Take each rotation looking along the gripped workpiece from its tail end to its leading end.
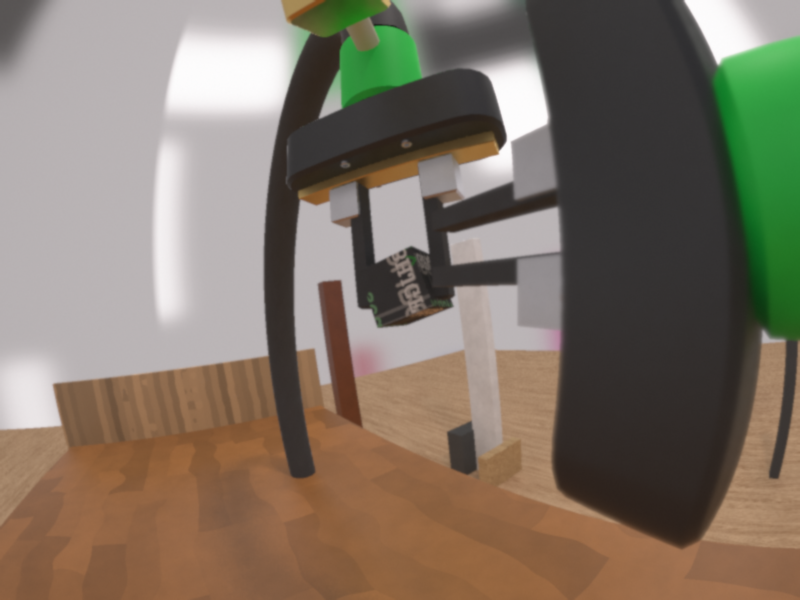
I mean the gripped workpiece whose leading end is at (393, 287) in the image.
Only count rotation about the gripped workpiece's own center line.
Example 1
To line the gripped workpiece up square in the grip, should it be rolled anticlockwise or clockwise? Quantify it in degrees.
anticlockwise, 14°

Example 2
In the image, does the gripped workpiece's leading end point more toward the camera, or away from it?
toward
